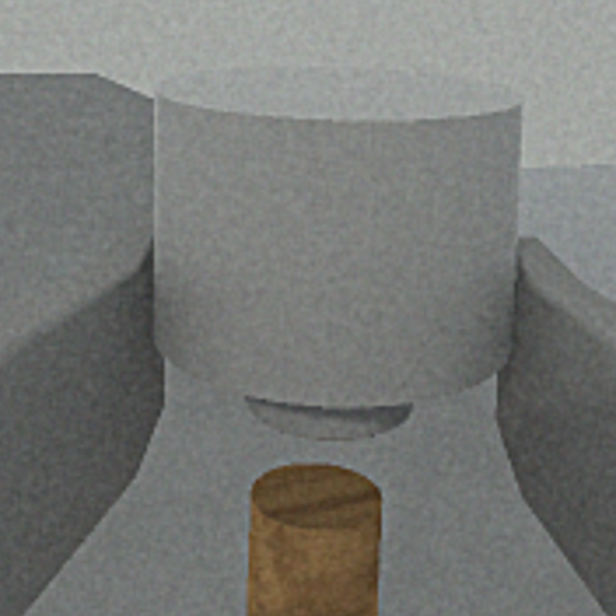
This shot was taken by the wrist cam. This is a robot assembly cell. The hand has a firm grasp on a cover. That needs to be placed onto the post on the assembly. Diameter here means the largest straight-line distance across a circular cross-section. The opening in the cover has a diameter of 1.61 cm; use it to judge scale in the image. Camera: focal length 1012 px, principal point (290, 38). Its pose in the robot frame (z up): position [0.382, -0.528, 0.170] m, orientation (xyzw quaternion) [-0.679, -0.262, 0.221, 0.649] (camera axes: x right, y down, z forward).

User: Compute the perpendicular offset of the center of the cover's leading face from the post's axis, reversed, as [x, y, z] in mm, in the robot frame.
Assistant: [0.8, -2.7, 0.0]

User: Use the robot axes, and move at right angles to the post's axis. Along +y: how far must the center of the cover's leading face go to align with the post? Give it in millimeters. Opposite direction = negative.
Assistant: -3

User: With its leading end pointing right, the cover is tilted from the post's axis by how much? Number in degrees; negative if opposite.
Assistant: 0.9

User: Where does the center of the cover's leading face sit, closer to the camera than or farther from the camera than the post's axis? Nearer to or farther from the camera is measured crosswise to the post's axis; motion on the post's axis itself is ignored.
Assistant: Farther

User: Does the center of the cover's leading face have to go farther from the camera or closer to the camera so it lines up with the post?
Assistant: Closer

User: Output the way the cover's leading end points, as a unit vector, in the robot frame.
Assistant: [-0.01, 0.04, -1.00]
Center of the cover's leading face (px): (329, 401)
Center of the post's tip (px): (316, 494)
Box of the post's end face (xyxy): [250, 463, 381, 530]
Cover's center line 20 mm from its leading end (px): (333, 232)
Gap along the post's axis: 10 mm
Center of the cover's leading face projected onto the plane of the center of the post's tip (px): (325, 483)
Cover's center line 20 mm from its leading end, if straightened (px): (336, 230)
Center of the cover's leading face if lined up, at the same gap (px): (320, 410)
